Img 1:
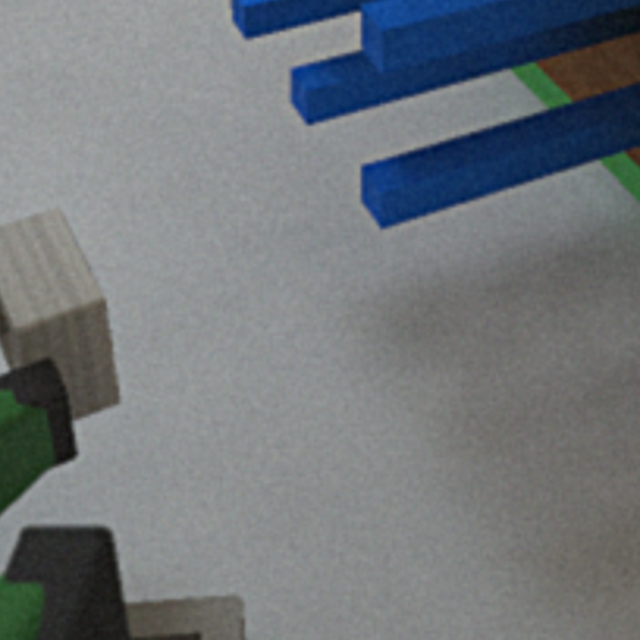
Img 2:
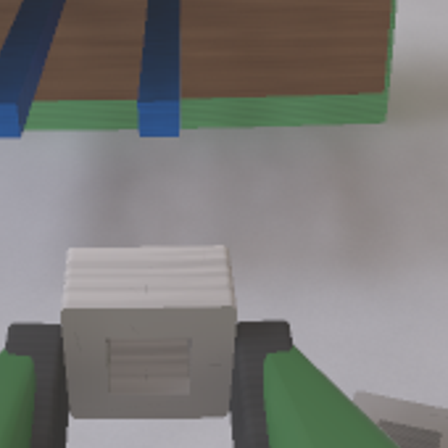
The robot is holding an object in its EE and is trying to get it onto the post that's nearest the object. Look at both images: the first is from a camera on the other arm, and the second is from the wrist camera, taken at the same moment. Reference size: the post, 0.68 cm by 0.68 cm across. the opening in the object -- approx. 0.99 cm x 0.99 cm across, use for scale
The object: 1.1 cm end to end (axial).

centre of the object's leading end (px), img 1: (89, 304)
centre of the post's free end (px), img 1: (371, 197)
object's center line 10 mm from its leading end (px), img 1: (14, 330)
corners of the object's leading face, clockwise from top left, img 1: (58, 203), (107, 299), (122, 406), (75, 308)
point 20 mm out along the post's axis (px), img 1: (239, 238)
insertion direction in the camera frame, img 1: [0.89, -0.23, 0.40]
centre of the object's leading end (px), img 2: (148, 304)
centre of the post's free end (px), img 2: (158, 119)
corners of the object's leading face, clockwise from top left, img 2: (66, 245), (229, 243), (222, 355), (76, 356)
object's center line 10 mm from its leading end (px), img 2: (149, 360)
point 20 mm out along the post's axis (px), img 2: (154, 188)
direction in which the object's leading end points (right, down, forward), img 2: [0.02, -0.41, 0.91]
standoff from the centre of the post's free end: 41.2 mm
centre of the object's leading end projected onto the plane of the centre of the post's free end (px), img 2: (158, 137)
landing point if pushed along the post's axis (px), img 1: (370, 215)
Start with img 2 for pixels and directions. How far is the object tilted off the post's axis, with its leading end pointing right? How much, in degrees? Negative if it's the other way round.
-3
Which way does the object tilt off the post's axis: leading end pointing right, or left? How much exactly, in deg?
3 degrees left
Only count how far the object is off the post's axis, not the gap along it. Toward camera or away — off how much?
3.5 mm away from the camera.
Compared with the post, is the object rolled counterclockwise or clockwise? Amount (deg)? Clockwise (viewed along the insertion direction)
2 degrees clockwise
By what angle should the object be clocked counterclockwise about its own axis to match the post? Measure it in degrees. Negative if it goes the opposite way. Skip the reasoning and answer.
2
